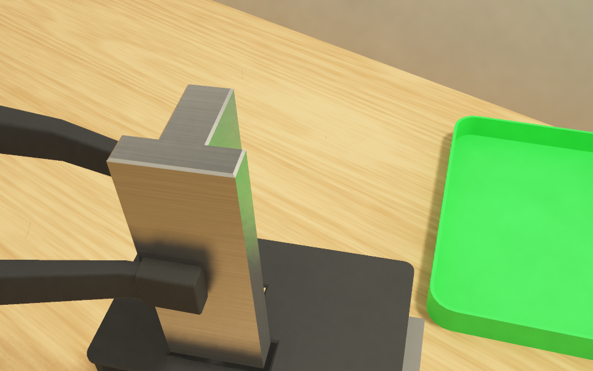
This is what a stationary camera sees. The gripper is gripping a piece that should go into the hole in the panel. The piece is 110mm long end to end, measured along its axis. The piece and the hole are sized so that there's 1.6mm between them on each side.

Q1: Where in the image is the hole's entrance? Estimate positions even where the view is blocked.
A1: [232, 320]
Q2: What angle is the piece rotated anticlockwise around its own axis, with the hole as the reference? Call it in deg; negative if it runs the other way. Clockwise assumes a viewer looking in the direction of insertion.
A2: 0
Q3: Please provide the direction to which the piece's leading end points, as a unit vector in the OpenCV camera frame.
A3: [0.04, 0.70, 0.71]
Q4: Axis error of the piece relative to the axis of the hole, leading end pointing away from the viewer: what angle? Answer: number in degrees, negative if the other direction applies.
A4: 2
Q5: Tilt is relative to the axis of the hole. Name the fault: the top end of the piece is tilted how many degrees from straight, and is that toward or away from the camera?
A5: 2 degrees toward the camera
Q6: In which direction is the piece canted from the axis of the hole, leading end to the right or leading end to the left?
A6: Right
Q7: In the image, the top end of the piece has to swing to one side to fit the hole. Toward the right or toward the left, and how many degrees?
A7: Toward the right, 2°
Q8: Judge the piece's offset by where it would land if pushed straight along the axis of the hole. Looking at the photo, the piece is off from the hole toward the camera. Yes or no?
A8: Yes
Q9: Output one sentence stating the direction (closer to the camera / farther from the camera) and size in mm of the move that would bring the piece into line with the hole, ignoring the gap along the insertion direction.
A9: Move it 2 mm farther from the camera.
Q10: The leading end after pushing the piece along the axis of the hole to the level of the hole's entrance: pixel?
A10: [231, 325]
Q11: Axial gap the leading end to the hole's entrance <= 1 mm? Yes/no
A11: No
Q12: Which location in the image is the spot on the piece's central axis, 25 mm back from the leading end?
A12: [223, 285]
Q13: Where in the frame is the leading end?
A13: [230, 320]
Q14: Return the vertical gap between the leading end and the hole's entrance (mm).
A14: 4
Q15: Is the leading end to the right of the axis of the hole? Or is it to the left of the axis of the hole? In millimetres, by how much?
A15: 1 mm left
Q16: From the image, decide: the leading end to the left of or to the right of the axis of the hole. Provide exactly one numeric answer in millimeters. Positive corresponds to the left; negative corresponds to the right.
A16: 1
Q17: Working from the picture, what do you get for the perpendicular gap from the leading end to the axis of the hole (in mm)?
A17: 3
